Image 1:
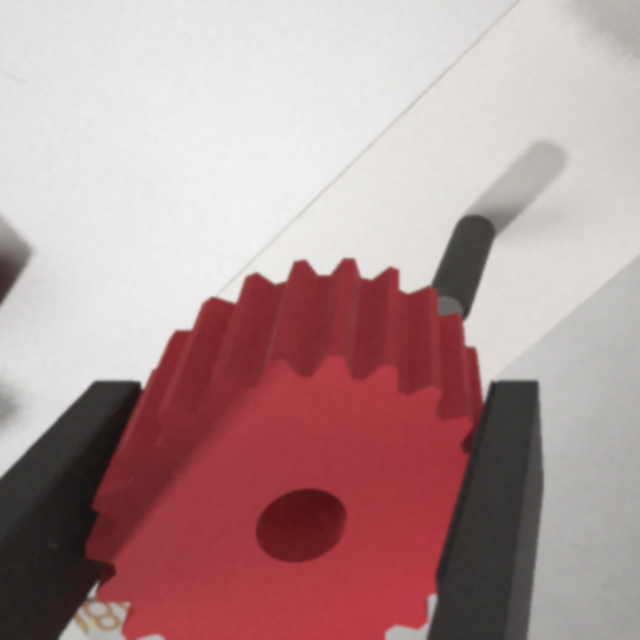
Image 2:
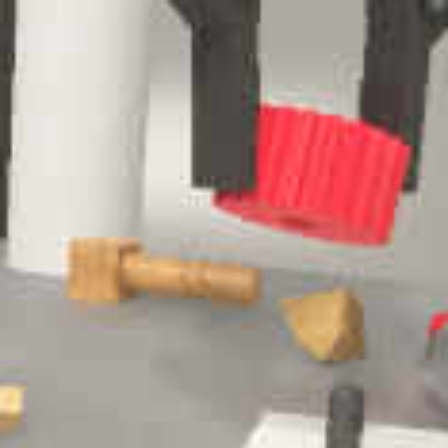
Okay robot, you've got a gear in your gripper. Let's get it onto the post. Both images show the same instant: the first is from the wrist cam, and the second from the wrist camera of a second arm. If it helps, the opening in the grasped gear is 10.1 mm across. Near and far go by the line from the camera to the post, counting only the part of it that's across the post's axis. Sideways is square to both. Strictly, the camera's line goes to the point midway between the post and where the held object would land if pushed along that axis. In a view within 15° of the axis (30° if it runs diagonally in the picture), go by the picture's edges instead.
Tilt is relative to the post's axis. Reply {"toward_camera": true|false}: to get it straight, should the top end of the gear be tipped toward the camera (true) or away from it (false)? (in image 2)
{"toward_camera": true}
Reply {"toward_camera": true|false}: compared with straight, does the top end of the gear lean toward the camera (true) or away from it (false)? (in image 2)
{"toward_camera": false}
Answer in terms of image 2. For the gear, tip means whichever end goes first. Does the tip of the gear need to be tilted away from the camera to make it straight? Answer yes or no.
yes
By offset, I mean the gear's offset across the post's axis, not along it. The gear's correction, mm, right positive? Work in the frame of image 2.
14.8 mm
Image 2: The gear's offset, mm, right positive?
-14.8 mm
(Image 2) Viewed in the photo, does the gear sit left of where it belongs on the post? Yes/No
Yes
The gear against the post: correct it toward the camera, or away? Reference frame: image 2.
toward the camera
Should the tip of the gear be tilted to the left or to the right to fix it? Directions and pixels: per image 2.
The tip should be tilted to the right.
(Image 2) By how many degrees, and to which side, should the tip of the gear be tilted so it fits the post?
9° to the right
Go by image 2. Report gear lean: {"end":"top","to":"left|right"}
{"end":"top","to":"right"}
